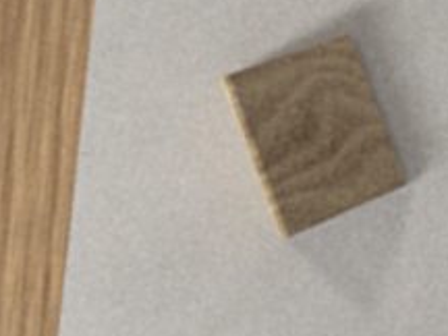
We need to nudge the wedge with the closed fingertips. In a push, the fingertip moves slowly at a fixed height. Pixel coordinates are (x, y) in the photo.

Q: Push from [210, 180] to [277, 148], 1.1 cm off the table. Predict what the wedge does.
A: It slides along with almost no turn.
